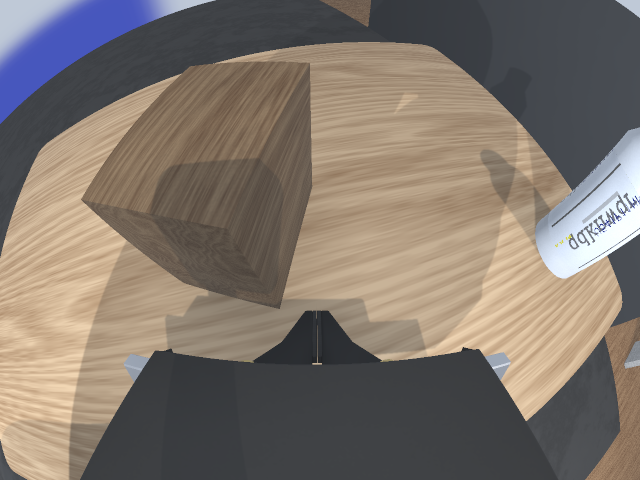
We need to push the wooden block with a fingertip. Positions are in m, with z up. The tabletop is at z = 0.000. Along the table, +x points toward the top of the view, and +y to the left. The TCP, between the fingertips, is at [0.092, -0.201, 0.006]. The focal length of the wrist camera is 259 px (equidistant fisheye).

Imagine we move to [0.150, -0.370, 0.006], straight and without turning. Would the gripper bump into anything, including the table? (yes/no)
yes
